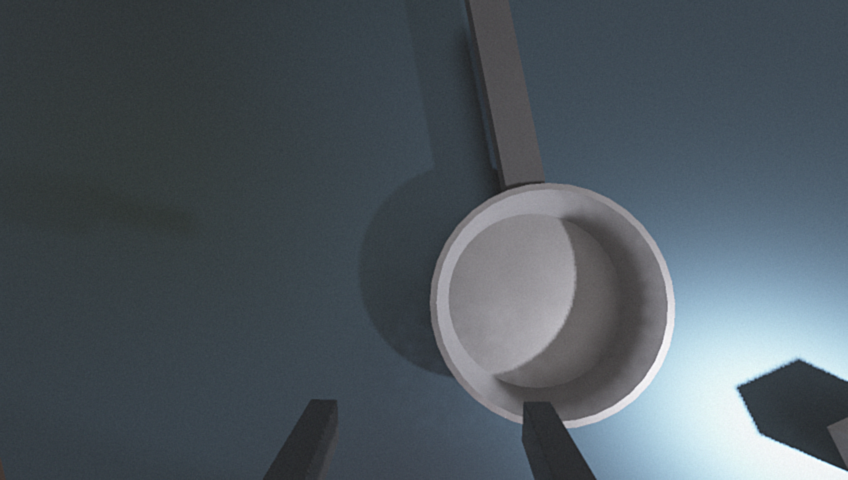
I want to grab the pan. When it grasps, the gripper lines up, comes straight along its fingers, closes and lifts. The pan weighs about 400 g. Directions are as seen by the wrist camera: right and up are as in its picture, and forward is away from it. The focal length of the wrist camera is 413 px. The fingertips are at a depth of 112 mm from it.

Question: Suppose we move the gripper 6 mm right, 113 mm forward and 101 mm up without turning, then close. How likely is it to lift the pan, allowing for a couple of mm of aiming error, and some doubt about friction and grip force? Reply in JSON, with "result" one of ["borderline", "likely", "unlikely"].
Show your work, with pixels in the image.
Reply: Open fingertips: (391, 144) and (483, 144)
Their height above the table: 41 mm
Way in: clear.
Between the pads: nothing. They close 28 mm to the side of it.
Answer: {"result": "unlikely"}
